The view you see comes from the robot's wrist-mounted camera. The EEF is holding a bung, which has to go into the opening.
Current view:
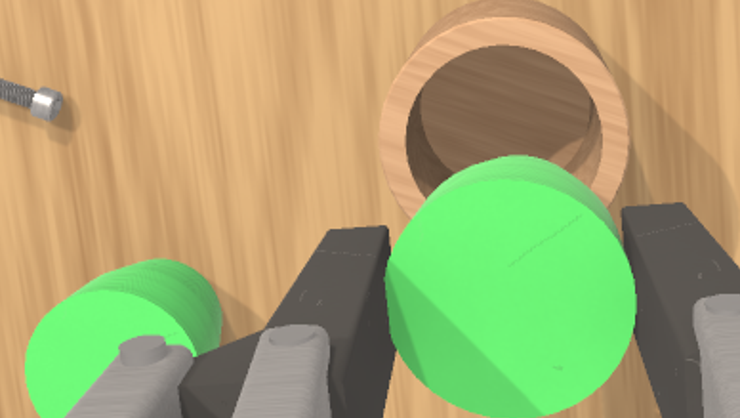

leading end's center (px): [519, 231]
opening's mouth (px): [503, 142]
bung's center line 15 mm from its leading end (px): [513, 263]
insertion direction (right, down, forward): [0.09, -0.19, 0.98]
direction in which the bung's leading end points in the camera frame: [0.14, -0.19, 0.97]
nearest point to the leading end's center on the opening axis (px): [502, 155]
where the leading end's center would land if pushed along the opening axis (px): [518, 215]

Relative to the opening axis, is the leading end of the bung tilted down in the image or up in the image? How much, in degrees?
1 deg up

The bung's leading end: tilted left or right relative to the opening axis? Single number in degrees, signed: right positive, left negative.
+3

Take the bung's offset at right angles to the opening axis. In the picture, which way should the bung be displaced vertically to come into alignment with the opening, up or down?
Up
